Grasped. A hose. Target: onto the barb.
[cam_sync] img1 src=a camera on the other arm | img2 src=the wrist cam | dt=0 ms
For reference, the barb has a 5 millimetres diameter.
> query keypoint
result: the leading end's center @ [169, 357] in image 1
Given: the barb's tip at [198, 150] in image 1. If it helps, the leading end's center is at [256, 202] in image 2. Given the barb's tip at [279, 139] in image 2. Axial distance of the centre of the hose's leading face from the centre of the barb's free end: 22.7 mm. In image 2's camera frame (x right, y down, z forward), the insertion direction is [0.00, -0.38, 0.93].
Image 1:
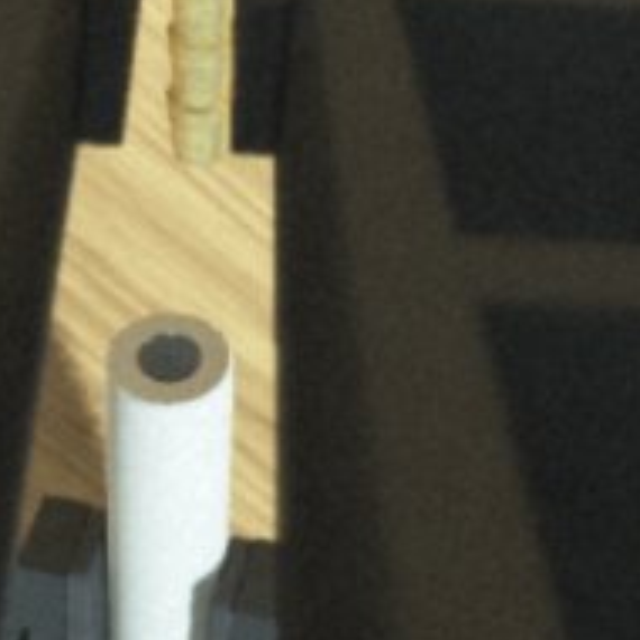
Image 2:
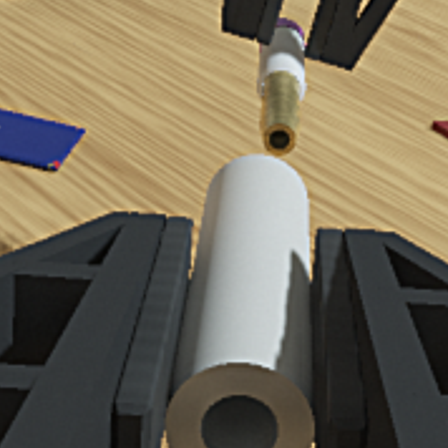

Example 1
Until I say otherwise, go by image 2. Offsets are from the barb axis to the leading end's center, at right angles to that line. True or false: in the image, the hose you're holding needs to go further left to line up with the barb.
False
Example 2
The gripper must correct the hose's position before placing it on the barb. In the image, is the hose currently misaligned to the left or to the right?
To the left
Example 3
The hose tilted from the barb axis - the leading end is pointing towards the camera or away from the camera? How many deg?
0°
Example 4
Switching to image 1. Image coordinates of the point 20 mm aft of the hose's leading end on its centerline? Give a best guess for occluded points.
[167, 518]
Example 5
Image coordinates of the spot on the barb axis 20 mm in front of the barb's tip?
[195, 339]
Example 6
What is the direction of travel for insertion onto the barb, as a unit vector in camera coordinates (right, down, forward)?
[0.05, -0.85, -0.52]
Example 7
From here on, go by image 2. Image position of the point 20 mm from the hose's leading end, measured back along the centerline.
[251, 277]
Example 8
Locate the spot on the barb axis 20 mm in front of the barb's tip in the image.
[277, 195]
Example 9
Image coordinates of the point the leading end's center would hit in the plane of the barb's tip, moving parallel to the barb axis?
[261, 138]
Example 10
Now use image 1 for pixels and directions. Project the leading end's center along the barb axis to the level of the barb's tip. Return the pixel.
[171, 145]
